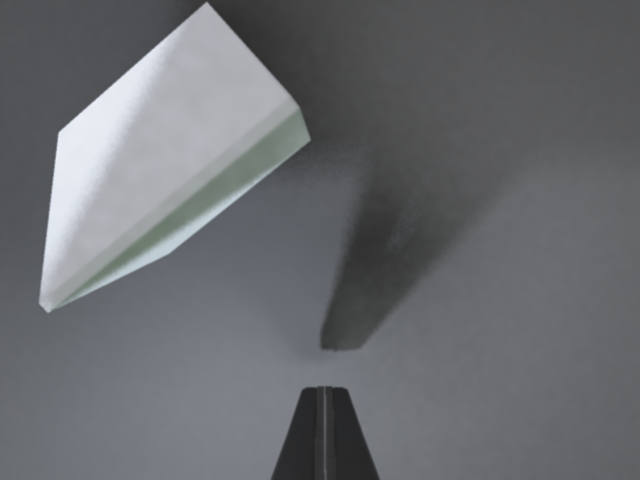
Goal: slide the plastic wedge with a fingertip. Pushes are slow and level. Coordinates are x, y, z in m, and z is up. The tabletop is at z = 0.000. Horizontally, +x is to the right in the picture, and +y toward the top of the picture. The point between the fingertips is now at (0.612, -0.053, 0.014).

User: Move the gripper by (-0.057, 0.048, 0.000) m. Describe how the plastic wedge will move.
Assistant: It slides, and turns clockwise by about 30° (seen from above).
